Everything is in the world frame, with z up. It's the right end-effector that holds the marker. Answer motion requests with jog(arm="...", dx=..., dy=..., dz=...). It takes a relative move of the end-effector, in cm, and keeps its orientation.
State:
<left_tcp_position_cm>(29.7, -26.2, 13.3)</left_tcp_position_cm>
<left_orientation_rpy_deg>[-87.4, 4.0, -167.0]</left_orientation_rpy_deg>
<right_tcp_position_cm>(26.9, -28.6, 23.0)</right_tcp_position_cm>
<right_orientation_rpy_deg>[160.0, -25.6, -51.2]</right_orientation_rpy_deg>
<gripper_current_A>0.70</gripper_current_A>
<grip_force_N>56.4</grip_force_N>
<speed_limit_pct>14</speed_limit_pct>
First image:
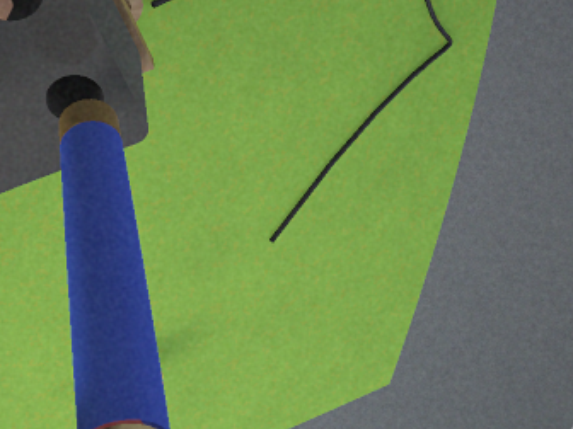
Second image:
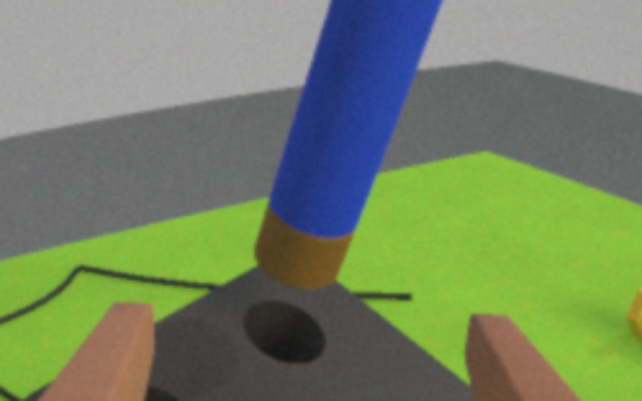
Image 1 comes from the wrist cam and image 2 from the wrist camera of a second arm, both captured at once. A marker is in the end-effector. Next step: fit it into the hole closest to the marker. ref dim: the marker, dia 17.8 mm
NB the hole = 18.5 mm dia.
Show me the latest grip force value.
56.4 N
